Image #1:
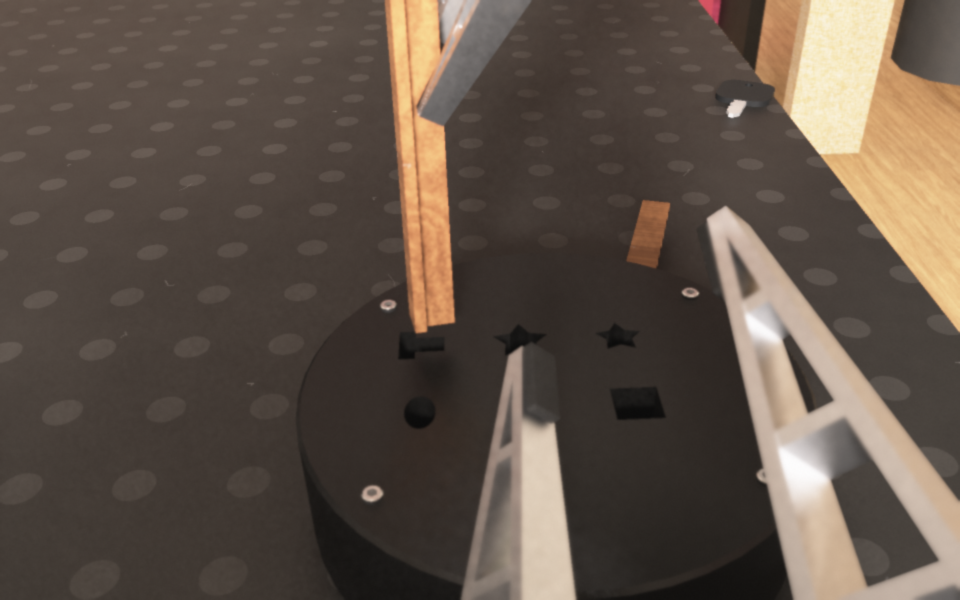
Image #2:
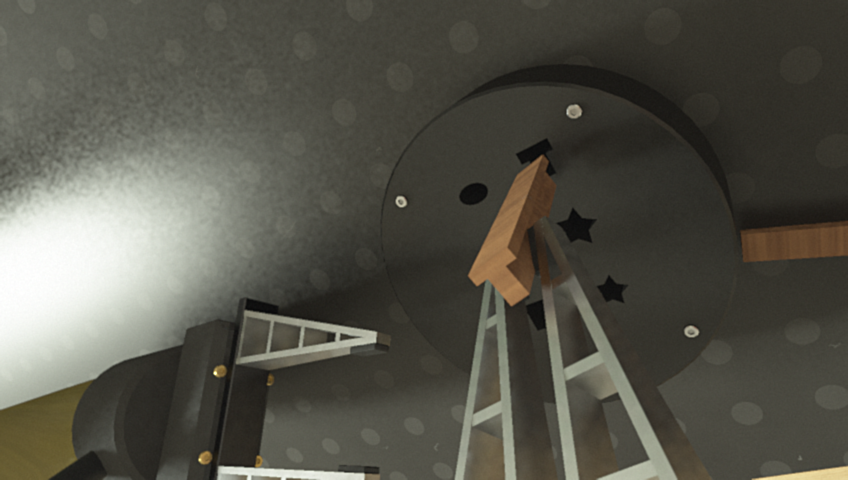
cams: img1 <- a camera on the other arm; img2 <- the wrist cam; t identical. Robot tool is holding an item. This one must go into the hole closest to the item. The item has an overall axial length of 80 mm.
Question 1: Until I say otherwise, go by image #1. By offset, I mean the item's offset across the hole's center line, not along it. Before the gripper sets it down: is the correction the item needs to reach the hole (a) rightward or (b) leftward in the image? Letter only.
b

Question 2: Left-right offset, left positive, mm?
-3.3 mm

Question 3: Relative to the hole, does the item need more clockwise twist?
Yes.

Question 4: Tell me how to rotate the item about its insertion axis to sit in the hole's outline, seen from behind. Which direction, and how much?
Clockwise, 11 degrees

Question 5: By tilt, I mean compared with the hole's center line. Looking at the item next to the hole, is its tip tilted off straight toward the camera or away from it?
Its tip is tilted off toward the camera.

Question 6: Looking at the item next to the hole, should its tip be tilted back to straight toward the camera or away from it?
Its tip should be tilted back away from the camera.

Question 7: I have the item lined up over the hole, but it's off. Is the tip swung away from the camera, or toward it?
Toward the camera.
